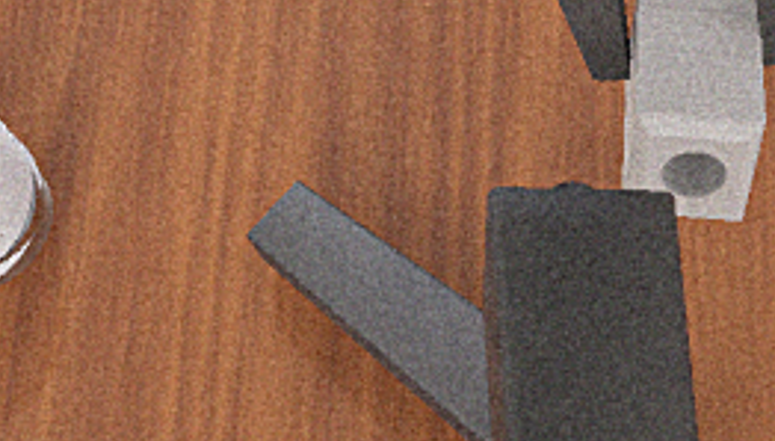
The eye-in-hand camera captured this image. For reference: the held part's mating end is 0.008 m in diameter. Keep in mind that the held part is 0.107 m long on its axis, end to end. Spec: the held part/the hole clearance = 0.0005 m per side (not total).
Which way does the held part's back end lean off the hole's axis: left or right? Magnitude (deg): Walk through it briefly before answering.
Tip at [571, 204]
30 mm back along its center line: [585, 366]
If it were straight, that would be at [559, 398]
The difference has a component of 26.9 px right
At about 8.87 px/mm, that's 26.9 / 8.87 = 3.0 mm
Its back end leans asin(3.0 / 30) = 6° that way, so its tip points left
Answer: 6° right
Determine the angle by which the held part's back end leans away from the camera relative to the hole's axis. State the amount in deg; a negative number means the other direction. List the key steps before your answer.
Tip at [571, 204]
30 mm back along its center line: [585, 366]
If it were straight, that would be at [559, 398]
The difference has a component of 27.8 px towards the camera
At about 5.12 px/mm, that's 27.8 / 5.12 = 5.4 mm
Its back end leans asin(5.4 / 30) = 10° that way, so its tip points away from the camera
Answer: -10
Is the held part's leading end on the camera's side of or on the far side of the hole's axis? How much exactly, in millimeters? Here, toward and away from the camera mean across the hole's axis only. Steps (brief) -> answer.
Tip at [571, 204], hole at [693, 175]
Gap along the axis ≈ 11.1 mm
Pushed straight in, it lands at [575, 143]
Its miss has a component of 29.1 px towards the camera
Scale that way ≈ 5.23 px/mm
Offset = 29.1 / 5.23 = 5.6 mm
Answer: 5.6 mm to the camera's side
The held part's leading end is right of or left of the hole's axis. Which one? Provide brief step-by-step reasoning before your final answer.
Tip at [571, 204], hole at [693, 175]
Gap along the axis ≈ 11.1 mm
Pushed straight in, it lands at [575, 143]
Its miss has a component of 119.4 px left
Scale that way ≈ 7.45 px/mm
Offset = 119.4 / 7.45 = 16.0 mm
Answer: left
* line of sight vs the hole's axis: 46°
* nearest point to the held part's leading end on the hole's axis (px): [694, 236]
